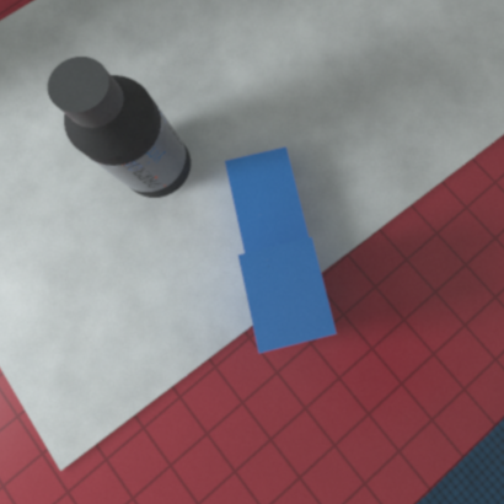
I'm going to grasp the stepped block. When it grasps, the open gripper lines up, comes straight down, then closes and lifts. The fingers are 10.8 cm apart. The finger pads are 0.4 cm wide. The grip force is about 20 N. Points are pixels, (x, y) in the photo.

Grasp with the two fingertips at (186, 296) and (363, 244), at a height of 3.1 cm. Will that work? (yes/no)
yes
